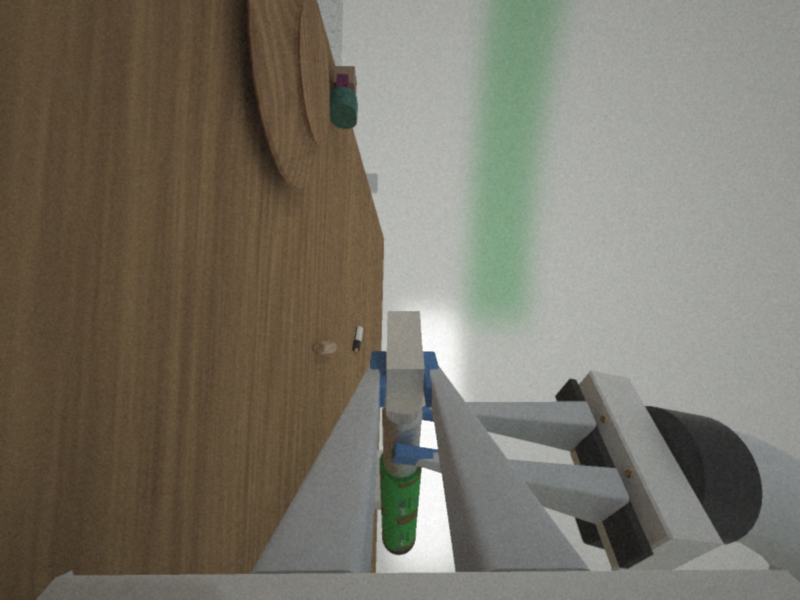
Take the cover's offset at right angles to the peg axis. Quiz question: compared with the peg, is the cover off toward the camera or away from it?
Toward it
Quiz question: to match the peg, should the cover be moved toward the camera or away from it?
Away from it
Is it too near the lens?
Yes
